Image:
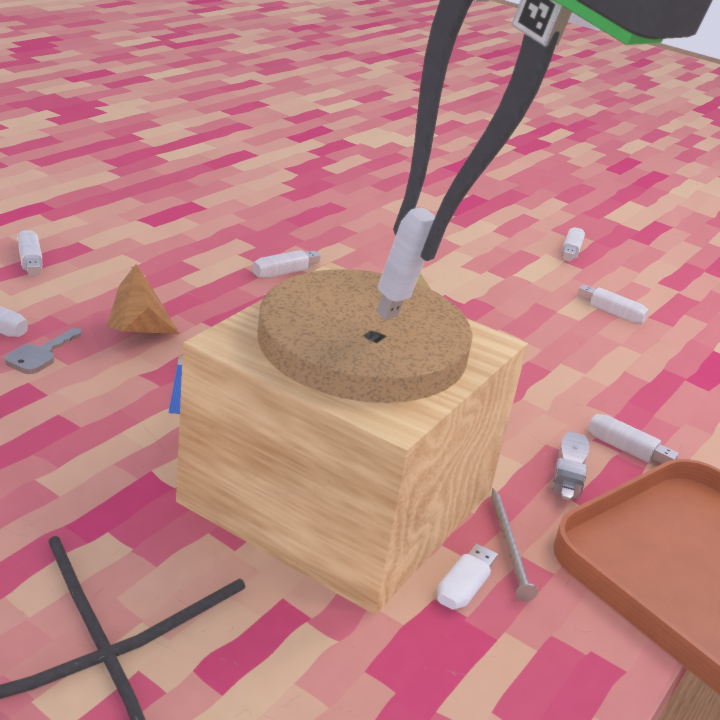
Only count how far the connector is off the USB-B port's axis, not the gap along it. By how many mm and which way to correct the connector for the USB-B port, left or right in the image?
3.5 mm left
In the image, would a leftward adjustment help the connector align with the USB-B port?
Yes
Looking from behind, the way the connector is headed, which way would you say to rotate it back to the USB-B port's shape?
Counterclockwise.
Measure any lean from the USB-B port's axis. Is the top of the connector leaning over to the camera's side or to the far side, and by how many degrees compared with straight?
To the camera's side, 6 degrees.
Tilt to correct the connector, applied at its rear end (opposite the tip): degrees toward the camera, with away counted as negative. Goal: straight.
-6°
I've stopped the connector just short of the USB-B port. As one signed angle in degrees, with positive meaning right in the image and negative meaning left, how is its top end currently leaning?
9°
